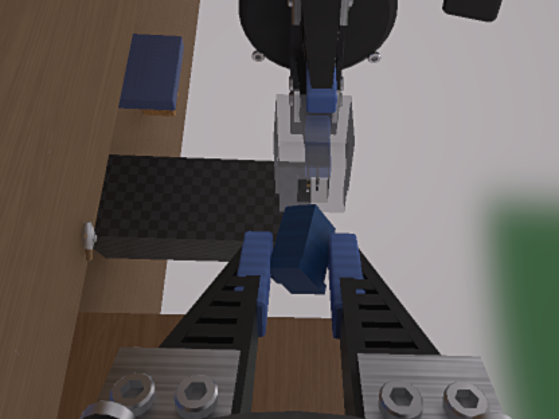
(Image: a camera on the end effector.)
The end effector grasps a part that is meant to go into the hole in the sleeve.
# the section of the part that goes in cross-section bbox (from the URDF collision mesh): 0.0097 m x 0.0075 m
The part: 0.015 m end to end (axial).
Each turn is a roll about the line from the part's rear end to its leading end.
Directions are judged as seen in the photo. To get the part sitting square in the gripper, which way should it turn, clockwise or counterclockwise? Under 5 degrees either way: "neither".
clockwise

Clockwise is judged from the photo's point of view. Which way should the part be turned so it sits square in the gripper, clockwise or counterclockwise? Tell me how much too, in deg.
29 degrees clockwise

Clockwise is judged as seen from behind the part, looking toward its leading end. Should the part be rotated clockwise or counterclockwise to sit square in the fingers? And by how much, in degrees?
29 degrees clockwise
